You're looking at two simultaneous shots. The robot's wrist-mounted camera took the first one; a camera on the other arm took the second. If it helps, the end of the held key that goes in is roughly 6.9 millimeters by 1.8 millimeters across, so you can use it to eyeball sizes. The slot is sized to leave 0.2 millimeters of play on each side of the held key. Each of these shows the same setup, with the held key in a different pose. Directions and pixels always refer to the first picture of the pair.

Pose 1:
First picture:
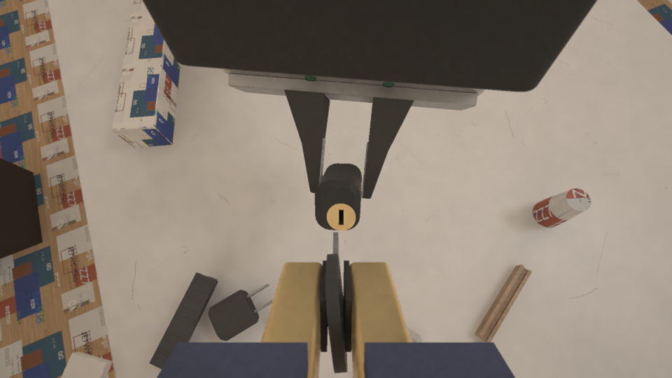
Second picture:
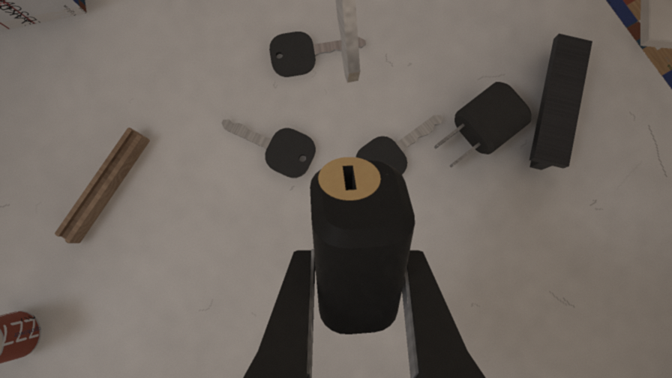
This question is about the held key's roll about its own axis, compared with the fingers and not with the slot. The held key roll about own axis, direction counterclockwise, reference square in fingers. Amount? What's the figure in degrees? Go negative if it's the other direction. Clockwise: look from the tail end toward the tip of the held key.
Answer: 6
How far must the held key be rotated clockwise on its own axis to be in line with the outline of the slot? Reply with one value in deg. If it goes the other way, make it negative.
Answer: 6
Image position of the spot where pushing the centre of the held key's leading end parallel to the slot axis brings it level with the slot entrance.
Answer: [341, 214]
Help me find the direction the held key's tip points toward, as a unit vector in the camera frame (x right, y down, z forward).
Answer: [0.00, -0.29, 0.96]

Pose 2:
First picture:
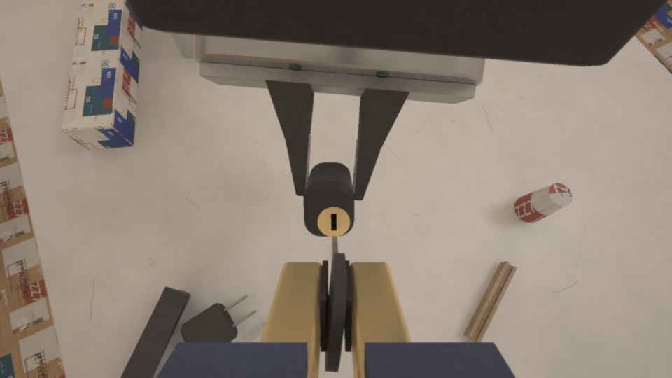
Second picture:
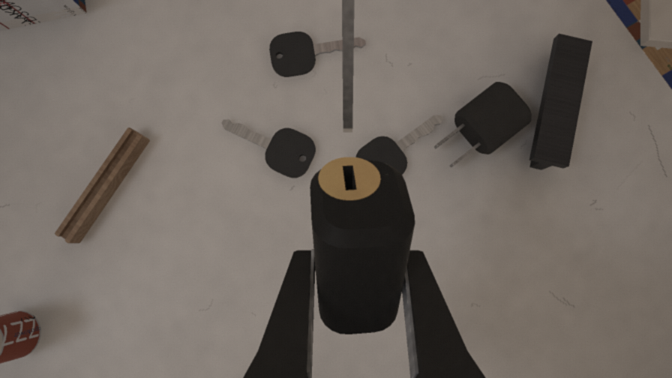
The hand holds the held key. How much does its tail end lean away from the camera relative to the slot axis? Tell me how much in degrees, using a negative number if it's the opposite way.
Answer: -2
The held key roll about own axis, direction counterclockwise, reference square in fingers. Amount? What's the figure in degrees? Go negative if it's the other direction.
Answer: -6
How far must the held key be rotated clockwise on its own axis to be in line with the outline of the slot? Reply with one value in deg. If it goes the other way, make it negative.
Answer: -6
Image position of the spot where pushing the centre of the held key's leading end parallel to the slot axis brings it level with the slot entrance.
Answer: [333, 230]
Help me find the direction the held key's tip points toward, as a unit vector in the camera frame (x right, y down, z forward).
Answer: [-0.01, -0.25, 0.97]

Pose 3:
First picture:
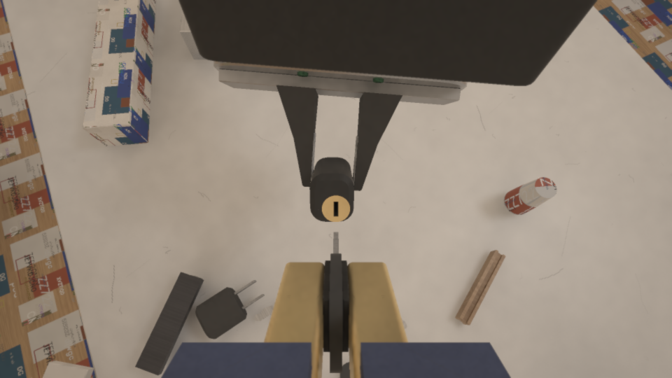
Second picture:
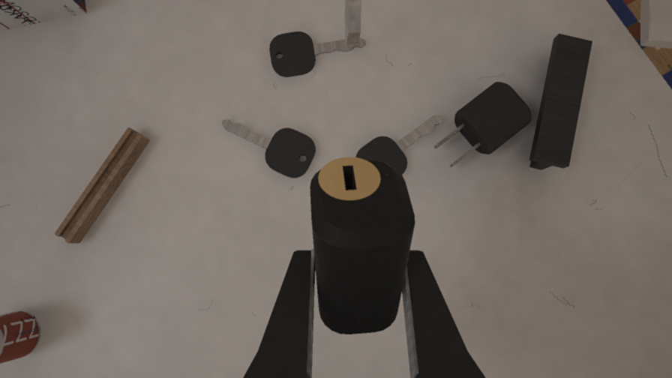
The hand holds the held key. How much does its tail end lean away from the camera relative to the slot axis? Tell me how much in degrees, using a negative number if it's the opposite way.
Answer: 0
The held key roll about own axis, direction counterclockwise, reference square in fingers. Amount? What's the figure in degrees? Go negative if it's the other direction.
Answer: 0
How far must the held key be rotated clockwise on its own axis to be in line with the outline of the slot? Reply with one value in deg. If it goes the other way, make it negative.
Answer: 0
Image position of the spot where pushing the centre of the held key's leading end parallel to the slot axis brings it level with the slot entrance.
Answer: [336, 208]
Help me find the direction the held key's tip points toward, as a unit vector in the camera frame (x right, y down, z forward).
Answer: [0.00, -0.29, 0.96]

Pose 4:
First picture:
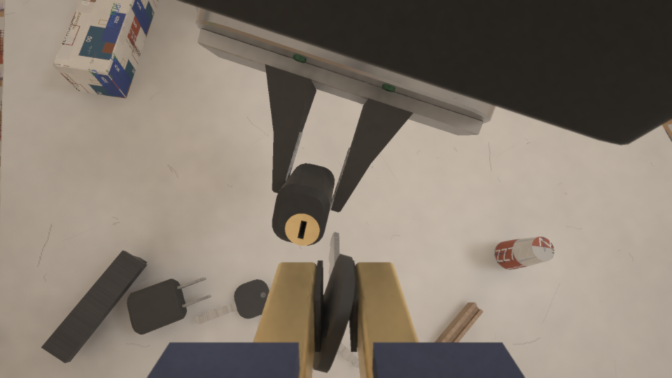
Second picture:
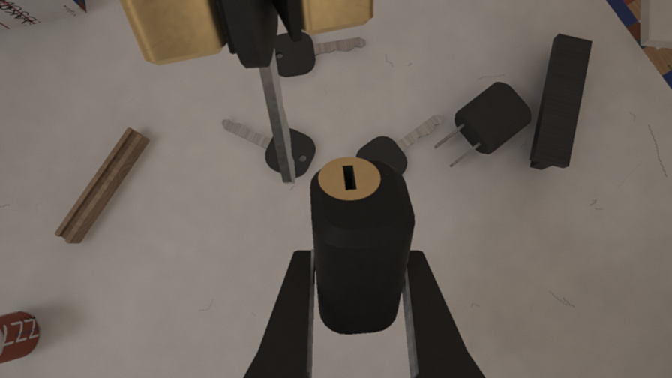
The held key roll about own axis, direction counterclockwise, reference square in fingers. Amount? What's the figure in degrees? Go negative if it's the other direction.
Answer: -17
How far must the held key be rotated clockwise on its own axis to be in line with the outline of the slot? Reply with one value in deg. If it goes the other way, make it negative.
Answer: -4
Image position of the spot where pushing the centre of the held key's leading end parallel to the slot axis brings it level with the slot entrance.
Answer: [334, 236]
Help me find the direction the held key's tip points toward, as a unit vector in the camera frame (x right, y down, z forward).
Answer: [0.00, -0.29, 0.96]
